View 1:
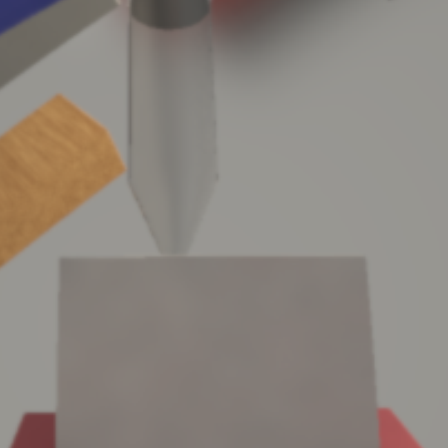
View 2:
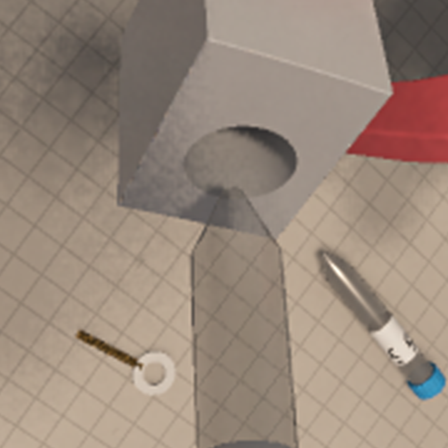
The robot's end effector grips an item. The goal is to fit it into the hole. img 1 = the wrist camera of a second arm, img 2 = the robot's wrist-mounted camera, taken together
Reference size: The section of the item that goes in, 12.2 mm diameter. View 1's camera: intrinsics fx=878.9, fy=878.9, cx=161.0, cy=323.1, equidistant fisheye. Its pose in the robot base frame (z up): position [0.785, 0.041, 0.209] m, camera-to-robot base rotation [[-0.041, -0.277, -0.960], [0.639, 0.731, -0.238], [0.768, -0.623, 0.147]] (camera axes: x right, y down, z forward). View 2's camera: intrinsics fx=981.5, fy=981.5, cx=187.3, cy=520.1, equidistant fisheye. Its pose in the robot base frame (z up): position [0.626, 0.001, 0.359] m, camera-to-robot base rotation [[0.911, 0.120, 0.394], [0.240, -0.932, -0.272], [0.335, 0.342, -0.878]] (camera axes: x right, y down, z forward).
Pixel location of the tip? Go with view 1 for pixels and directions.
(174, 257)
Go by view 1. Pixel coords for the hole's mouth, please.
(185, 289)
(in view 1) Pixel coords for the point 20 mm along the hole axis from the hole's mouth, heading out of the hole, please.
(182, 150)
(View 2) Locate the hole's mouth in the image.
(240, 164)
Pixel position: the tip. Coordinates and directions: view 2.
(232, 193)
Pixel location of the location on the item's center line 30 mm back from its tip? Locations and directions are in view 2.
(243, 384)
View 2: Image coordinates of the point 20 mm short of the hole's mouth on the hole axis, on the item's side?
(248, 280)
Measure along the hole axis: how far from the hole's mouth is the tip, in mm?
4.7 mm
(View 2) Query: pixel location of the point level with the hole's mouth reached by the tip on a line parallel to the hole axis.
(230, 168)
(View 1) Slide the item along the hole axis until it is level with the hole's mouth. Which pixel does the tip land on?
(175, 291)
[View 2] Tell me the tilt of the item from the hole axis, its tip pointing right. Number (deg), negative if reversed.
0
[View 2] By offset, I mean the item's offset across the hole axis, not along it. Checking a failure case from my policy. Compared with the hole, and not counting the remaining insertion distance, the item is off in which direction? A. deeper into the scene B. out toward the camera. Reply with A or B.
A
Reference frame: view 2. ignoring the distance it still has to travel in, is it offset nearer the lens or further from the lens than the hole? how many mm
further from the lens, 0.8 mm
